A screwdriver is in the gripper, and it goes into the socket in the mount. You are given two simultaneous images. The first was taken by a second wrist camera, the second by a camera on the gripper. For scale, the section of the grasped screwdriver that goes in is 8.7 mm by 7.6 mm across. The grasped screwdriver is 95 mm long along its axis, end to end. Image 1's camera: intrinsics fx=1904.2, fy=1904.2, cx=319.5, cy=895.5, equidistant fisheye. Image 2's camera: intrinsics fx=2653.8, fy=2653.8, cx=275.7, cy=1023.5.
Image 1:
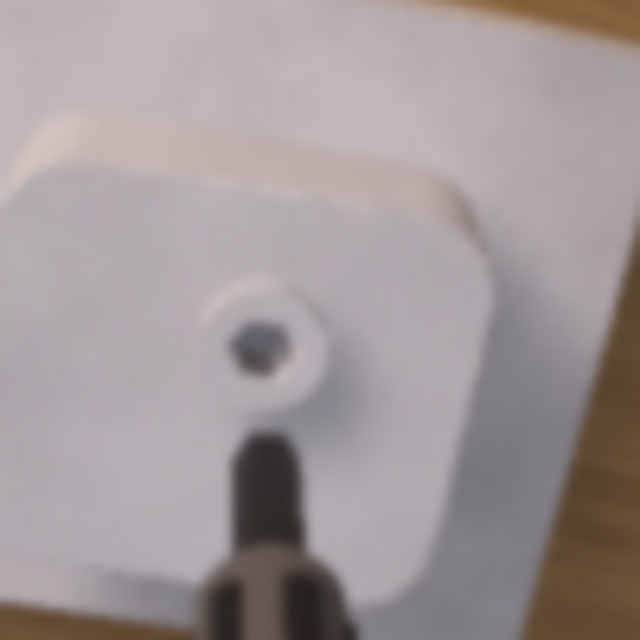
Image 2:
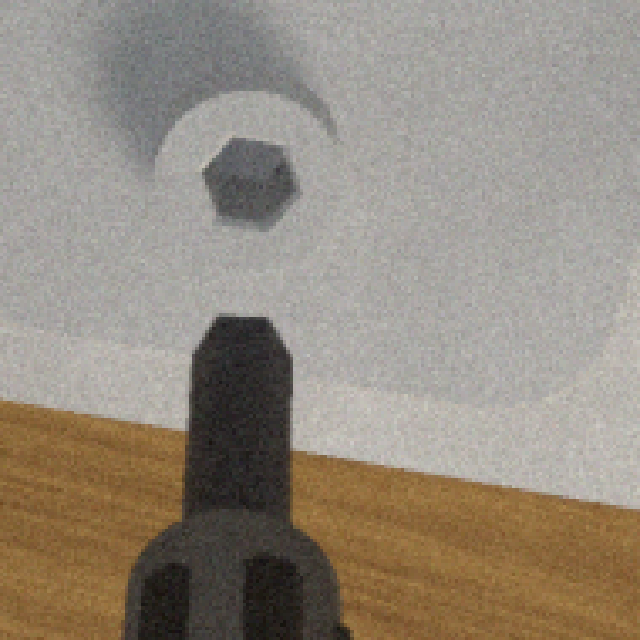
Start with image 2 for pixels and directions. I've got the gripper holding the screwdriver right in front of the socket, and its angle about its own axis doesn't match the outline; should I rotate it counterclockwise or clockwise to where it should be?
Rotate it 10° clockwise.

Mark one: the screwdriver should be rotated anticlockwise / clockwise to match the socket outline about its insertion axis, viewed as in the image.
clockwise

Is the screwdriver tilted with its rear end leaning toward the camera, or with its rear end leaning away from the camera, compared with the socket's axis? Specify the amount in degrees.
0°

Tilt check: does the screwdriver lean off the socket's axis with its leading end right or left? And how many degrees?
right, 1°

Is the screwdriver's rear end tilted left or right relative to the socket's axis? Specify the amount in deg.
left, 1°

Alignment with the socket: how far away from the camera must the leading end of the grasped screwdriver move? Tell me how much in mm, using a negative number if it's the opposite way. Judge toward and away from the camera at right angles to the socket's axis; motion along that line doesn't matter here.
0.4

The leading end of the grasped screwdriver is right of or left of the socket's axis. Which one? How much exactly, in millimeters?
left, 0.6 mm
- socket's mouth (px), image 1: [262, 352]
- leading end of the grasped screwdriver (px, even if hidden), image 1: [266, 457]
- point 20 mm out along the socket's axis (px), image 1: [262, 406]
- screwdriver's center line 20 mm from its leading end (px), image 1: [268, 528]
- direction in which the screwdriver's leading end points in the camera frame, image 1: [-0.04, -0.61, 0.79]
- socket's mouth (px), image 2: [248, 183]
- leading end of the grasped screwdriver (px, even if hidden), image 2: [242, 353]
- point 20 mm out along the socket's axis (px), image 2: [248, 276]
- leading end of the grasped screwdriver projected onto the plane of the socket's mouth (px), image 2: [242, 179]
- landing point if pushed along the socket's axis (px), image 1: [266, 354]
